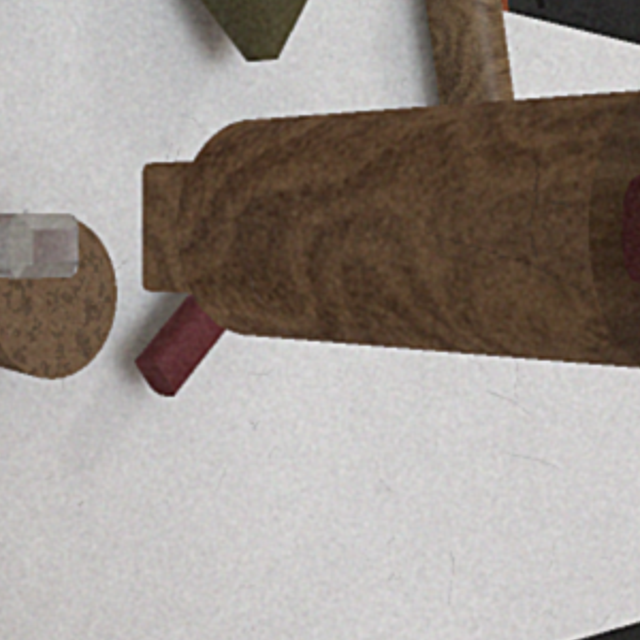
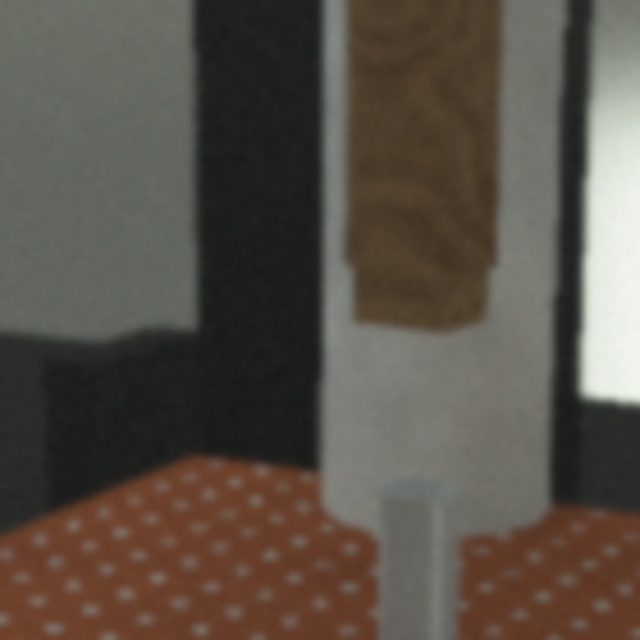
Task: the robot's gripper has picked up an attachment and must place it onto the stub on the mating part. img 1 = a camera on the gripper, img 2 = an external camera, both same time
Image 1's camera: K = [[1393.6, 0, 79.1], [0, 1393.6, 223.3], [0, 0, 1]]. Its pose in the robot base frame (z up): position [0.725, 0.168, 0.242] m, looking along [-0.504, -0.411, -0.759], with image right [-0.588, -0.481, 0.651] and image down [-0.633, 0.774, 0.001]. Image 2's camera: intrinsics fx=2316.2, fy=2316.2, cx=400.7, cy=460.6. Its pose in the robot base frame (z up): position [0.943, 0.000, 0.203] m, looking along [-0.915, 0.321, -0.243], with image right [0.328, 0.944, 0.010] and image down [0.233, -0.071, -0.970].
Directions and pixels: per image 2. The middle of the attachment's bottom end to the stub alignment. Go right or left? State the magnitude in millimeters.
0.3 mm right
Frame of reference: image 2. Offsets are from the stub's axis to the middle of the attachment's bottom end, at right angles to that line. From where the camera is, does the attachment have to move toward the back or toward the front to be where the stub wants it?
back
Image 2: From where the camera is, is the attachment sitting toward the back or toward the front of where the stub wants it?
front
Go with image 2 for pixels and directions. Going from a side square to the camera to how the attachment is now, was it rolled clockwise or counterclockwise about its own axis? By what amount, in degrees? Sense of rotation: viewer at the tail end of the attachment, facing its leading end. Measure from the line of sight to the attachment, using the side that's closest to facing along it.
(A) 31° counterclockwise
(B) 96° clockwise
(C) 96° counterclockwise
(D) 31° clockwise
D
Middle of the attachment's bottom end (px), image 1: (195, 227)
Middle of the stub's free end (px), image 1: (54, 245)
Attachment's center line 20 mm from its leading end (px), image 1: (356, 228)
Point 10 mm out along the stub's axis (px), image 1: (114, 246)
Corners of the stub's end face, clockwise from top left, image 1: (31, 226), (78, 226), (78, 264), (30, 265)
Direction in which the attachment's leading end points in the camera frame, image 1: [-0.65, 0.00, 0.76]
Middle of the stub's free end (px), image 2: (420, 479)
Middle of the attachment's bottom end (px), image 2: (420, 322)
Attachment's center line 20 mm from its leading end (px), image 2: (421, 176)
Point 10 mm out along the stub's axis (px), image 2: (421, 410)
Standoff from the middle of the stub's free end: 23.0 mm
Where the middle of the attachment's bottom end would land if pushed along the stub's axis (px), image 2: (418, 484)
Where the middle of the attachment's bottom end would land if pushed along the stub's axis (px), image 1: (48, 226)
